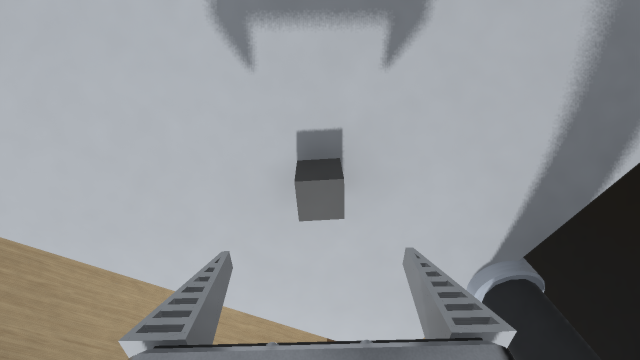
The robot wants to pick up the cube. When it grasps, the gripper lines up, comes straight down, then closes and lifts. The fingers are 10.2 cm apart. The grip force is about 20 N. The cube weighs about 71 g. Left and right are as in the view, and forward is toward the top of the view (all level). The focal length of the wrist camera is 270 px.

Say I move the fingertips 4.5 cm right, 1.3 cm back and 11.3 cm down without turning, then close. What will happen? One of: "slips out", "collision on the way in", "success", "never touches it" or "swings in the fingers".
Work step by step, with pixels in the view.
Open fingertips: (310, 182) and (414, 180)
Their height above the table: 1.6 cm
Way in: a finger hits the cube at (305, 191).
Answer: collision on the way in
